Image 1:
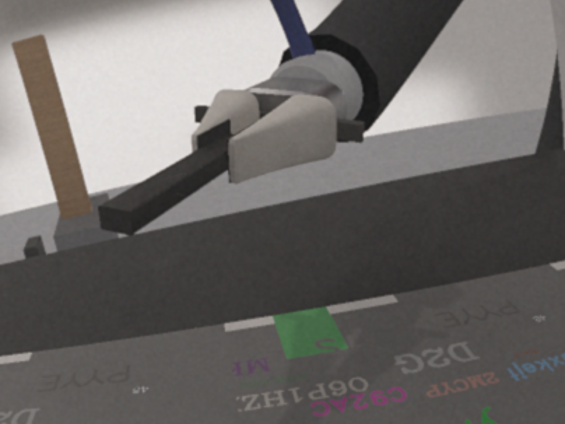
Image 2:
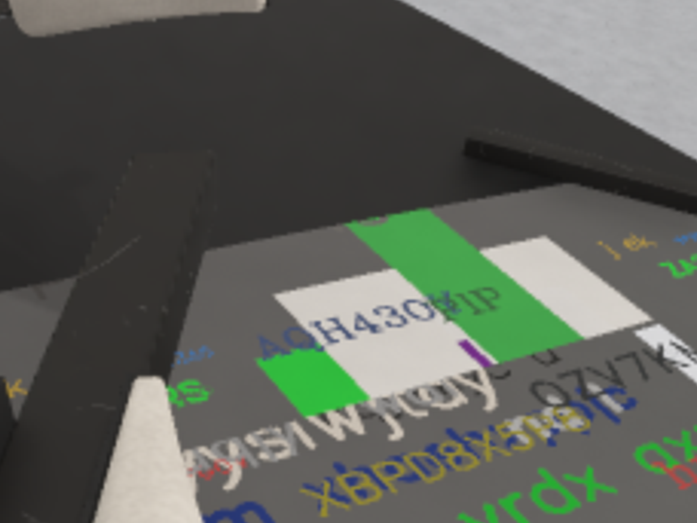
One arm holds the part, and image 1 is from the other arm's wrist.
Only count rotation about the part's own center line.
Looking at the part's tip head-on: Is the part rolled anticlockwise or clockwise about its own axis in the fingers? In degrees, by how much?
0.0 degrees
